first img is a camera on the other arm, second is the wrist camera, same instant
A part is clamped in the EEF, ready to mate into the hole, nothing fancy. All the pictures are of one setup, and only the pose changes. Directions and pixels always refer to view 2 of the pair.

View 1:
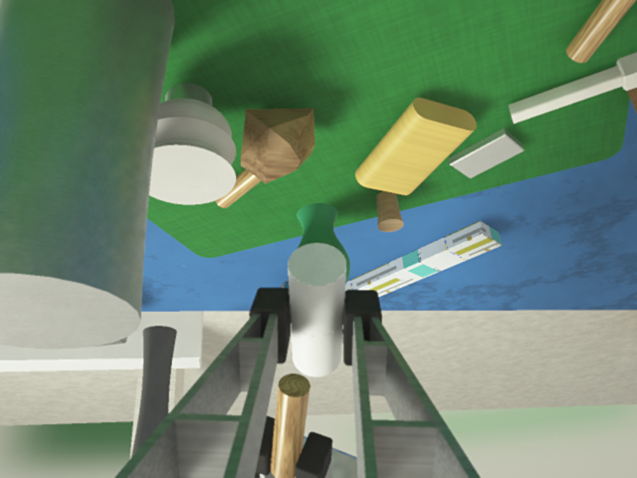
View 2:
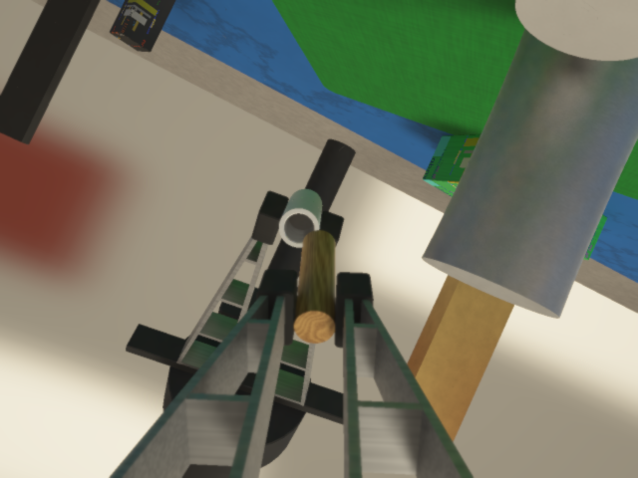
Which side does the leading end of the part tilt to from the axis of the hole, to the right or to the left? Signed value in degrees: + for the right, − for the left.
0

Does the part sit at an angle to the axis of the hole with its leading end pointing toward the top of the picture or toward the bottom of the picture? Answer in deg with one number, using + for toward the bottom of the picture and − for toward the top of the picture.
-15

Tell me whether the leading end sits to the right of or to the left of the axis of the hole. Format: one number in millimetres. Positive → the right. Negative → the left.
+8.0
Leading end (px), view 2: (319, 244)
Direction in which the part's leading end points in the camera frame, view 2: [0.03, -0.50, 0.87]

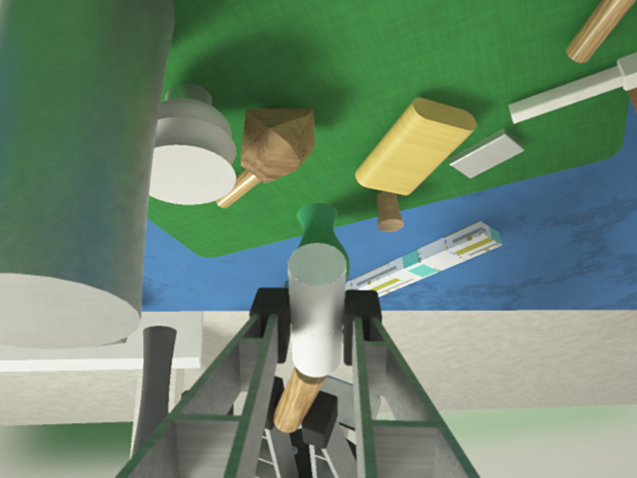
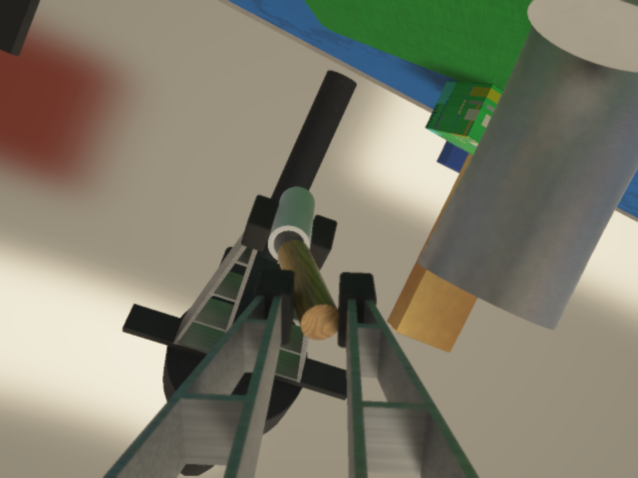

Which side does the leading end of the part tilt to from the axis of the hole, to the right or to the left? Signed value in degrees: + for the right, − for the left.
-14

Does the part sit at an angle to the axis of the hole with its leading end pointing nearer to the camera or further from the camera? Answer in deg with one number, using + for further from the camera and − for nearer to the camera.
+4

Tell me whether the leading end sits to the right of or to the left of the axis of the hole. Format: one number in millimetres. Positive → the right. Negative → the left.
+2.2
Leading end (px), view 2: (293, 254)
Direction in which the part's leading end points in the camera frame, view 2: [-0.21, -0.39, 0.90]

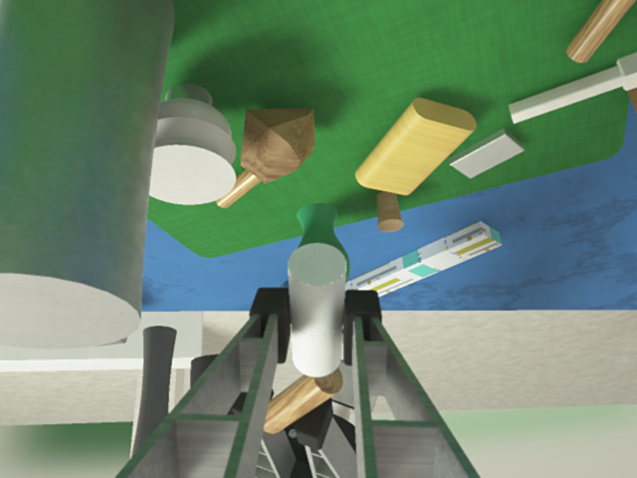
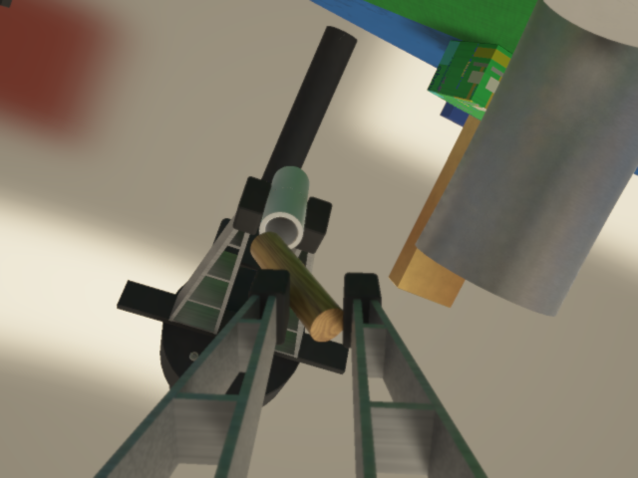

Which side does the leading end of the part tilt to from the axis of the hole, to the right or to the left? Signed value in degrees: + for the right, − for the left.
-29

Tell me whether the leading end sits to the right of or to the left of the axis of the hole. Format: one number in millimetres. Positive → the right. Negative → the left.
-3.7
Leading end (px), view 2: (266, 246)
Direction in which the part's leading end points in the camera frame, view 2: [-0.46, -0.48, 0.75]

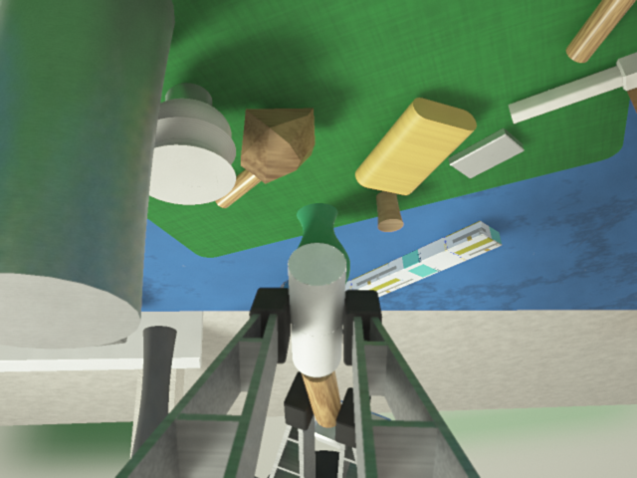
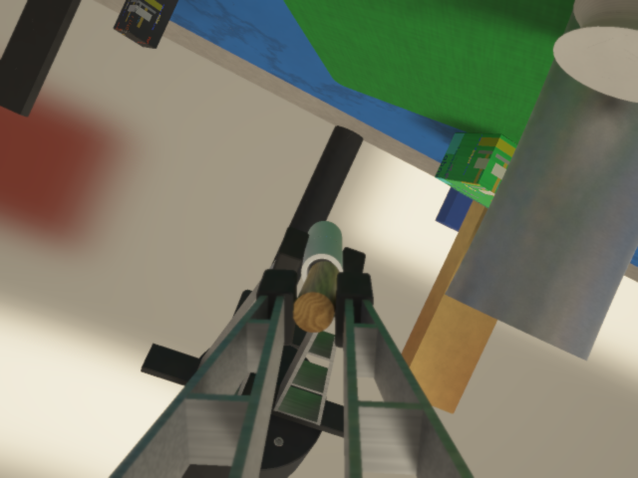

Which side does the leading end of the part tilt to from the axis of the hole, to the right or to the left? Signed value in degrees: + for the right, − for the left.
+3

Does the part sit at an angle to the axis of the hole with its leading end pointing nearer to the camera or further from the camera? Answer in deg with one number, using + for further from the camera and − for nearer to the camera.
+10

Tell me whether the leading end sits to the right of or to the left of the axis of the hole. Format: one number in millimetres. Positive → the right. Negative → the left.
+1.0
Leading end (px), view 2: (324, 277)
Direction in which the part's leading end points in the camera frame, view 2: [0.08, -0.15, 0.99]

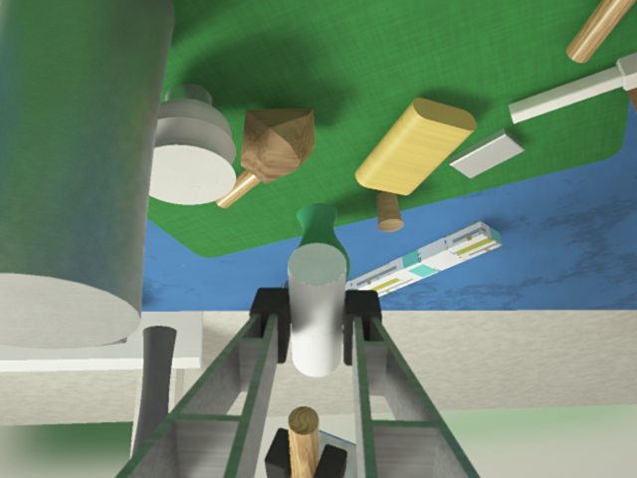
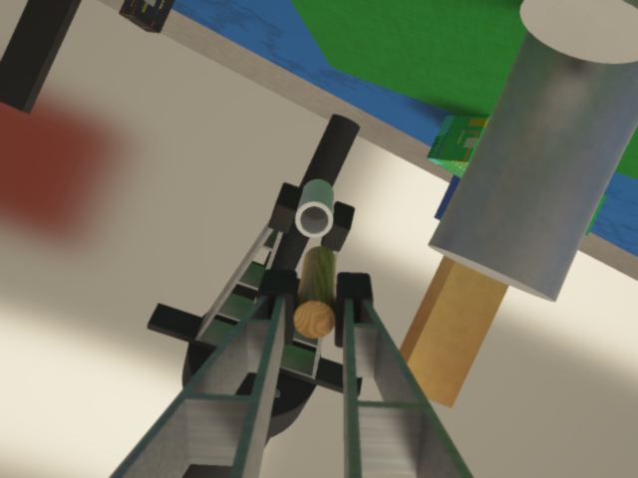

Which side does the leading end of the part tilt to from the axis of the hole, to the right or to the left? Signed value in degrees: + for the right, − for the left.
0

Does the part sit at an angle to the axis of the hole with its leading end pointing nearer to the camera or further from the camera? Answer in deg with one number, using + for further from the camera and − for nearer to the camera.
0

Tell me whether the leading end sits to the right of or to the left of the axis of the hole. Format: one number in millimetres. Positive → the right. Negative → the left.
+3.9
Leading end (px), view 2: (320, 261)
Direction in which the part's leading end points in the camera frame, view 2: [0.04, -0.32, 0.95]

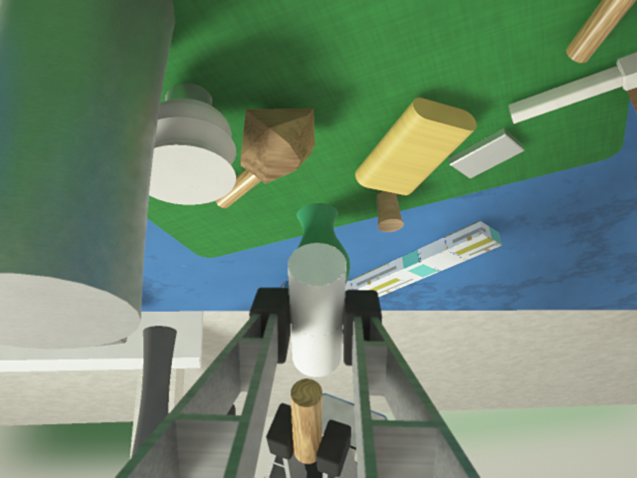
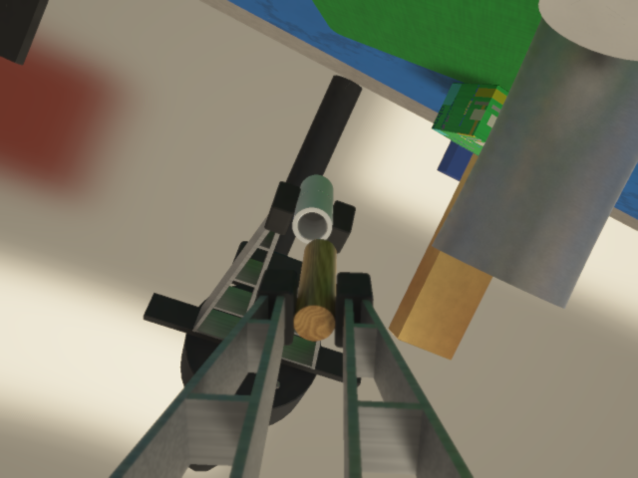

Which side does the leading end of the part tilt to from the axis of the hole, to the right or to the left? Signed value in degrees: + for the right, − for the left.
0

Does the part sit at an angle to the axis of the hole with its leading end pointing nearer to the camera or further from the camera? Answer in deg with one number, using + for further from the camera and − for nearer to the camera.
0

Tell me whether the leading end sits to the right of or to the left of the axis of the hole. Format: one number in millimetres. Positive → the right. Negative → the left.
+3.8
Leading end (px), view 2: (320, 253)
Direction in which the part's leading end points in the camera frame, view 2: [0.04, -0.40, 0.92]
